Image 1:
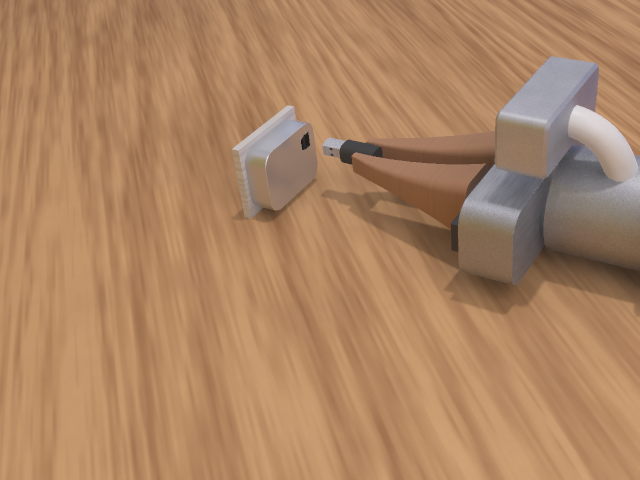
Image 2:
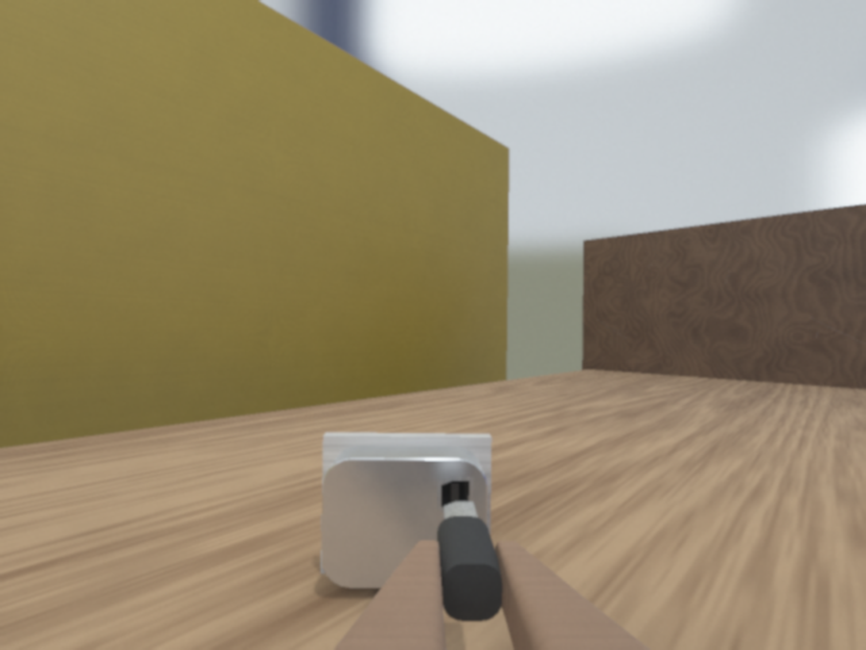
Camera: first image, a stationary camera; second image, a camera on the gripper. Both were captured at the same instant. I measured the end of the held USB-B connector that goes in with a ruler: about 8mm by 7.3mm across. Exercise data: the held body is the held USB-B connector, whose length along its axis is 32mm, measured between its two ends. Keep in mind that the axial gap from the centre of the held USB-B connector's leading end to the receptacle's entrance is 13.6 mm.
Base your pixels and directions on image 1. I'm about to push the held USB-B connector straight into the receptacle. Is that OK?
Yes. It's lined up and straight, so guide it straight in.
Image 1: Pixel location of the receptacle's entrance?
(305, 141)
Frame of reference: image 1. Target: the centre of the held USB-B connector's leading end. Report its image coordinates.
(326, 146)
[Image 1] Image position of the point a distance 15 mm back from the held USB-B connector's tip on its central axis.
(349, 151)
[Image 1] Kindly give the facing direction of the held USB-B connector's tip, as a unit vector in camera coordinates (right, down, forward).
[-0.84, -0.23, 0.48]
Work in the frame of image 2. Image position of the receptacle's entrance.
(455, 495)
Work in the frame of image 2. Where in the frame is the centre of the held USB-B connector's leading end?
(458, 517)
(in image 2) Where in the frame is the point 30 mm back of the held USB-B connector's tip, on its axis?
(471, 586)
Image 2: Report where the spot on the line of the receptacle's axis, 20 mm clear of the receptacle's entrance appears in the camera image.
(461, 527)
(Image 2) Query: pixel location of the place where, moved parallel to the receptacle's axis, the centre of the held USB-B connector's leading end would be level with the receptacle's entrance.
(454, 496)
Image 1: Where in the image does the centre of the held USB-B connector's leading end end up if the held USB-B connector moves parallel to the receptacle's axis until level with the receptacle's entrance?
(305, 142)
